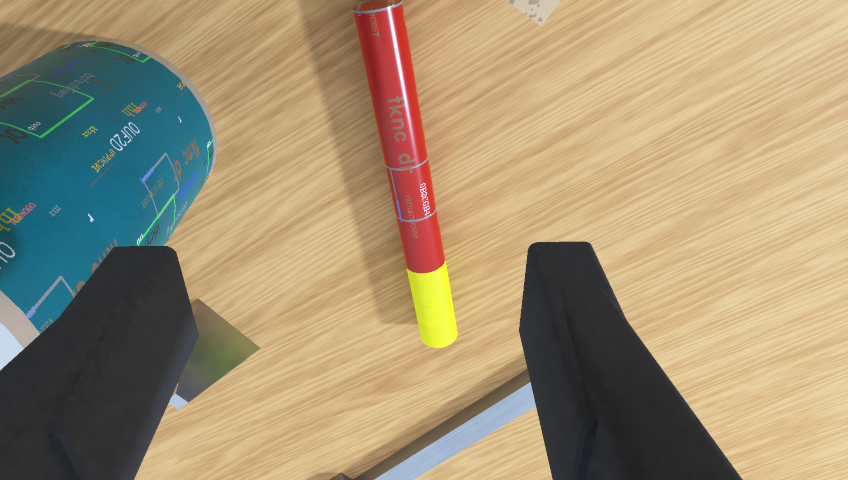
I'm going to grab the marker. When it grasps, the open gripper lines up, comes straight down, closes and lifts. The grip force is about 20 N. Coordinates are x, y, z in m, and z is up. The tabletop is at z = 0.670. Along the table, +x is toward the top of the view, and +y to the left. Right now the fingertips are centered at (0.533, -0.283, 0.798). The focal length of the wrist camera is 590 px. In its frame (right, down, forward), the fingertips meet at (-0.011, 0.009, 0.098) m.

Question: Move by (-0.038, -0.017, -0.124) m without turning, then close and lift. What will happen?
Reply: It's held firmly, and lifts cleanly.

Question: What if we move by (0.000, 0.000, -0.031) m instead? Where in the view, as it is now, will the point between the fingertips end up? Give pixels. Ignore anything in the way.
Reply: (369, 202)

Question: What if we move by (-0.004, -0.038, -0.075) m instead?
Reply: (516, 135)
